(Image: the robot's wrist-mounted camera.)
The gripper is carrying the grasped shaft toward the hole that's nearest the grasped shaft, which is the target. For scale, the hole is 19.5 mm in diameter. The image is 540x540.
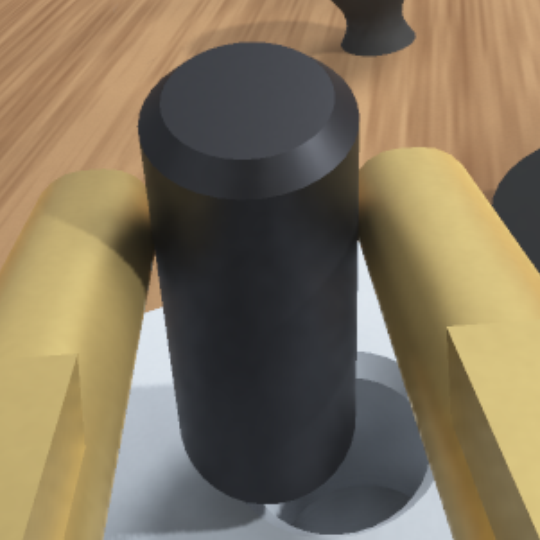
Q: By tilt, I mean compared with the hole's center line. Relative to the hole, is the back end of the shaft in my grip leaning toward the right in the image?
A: Yes

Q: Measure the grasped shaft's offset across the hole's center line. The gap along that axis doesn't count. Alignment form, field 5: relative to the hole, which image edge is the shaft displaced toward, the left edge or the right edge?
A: Left edge

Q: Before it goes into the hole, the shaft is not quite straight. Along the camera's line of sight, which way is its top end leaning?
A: Toward the camera

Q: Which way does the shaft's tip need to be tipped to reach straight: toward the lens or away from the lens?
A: Toward the lens, by 15°.

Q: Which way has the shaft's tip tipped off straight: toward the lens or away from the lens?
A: Away from the lens, by 15°.
